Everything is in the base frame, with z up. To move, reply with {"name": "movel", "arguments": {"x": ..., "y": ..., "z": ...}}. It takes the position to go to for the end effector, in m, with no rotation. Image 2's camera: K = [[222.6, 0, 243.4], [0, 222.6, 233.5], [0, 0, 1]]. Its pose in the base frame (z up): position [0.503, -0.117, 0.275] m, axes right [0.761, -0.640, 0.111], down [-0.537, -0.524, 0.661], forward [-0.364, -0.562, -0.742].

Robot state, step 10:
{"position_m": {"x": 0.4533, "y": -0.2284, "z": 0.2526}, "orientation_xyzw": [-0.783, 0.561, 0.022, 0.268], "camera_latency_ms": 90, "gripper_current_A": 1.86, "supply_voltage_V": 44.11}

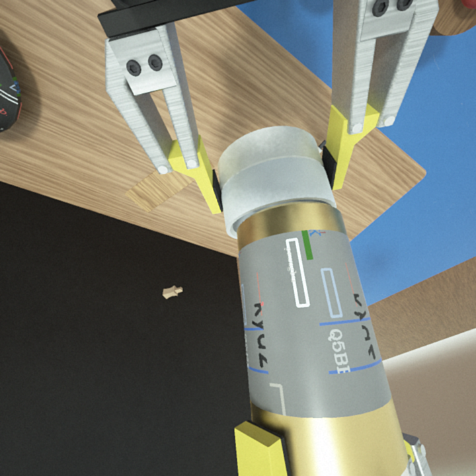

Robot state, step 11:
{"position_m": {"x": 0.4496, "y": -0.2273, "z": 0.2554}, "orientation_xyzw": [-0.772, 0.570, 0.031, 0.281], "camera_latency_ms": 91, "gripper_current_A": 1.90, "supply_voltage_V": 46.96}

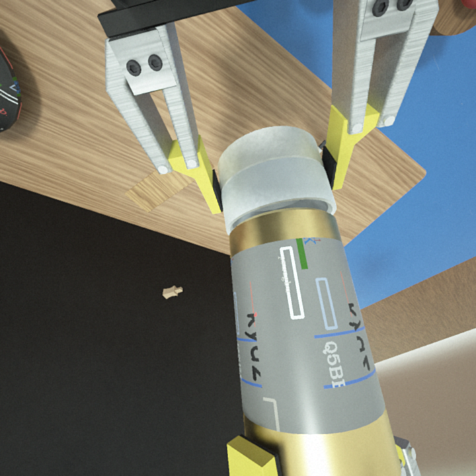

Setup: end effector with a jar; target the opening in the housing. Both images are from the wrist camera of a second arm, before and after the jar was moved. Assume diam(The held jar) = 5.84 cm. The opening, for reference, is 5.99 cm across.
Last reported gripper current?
1.90 A
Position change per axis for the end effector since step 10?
{"x": -0.0037, "y": 0.0011, "z": 0.0028}
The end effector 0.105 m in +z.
{"name": "movel", "arguments": {"x": 0.4496, "y": -0.2273, "z": 0.3604}}
